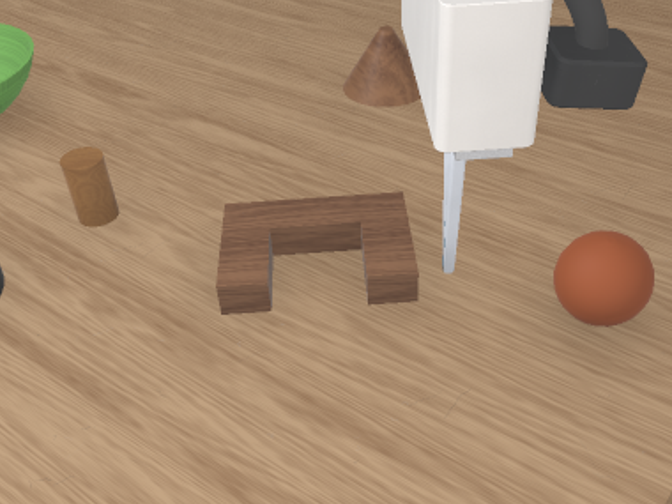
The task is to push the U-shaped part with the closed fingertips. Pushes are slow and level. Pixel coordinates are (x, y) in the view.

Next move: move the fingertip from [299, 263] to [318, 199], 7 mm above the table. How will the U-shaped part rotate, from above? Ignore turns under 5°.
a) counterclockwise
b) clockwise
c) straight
b
